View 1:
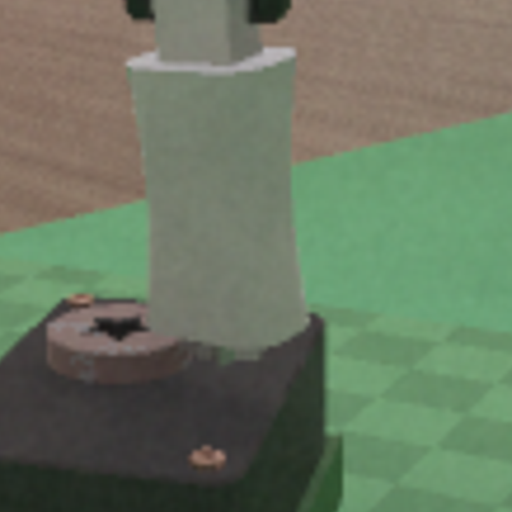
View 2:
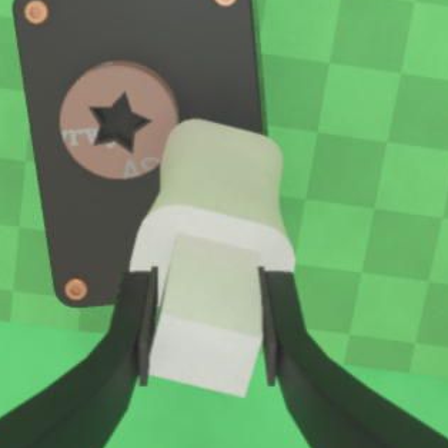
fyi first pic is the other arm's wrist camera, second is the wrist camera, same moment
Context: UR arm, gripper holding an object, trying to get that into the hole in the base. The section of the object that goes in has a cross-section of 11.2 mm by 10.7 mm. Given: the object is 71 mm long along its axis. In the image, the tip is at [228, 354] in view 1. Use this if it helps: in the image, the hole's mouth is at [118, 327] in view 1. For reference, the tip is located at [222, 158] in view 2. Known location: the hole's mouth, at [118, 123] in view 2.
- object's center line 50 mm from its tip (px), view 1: [208, 45]
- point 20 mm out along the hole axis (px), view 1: [114, 214]
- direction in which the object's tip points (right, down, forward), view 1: [0.13, 0.94, 0.30]
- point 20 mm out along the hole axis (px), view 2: [104, 153]
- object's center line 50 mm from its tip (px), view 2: [211, 273]
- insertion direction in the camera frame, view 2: [-0.01, -0.21, 0.98]
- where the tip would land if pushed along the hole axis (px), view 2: [222, 157]
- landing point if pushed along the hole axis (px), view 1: [228, 356]

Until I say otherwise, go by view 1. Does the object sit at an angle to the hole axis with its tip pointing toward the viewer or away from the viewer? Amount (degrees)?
away, 1.1°

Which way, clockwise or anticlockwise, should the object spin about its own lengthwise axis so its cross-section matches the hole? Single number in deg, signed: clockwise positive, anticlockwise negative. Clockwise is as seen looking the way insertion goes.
-19.6

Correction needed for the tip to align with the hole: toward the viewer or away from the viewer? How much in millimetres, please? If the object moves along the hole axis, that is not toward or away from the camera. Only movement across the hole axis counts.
away, 15 mm

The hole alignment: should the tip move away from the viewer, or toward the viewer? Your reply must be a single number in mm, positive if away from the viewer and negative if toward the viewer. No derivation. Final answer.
15

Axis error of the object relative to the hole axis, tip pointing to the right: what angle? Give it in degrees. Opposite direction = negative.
2.6

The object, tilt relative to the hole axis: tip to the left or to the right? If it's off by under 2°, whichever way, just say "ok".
right
